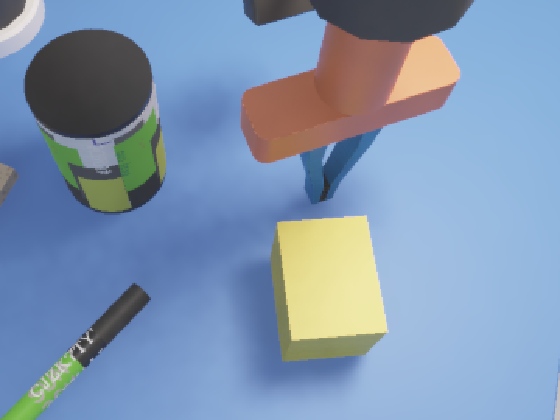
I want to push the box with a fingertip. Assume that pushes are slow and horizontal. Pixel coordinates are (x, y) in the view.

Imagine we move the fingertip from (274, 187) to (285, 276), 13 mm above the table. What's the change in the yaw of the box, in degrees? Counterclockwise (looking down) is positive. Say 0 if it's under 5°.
19
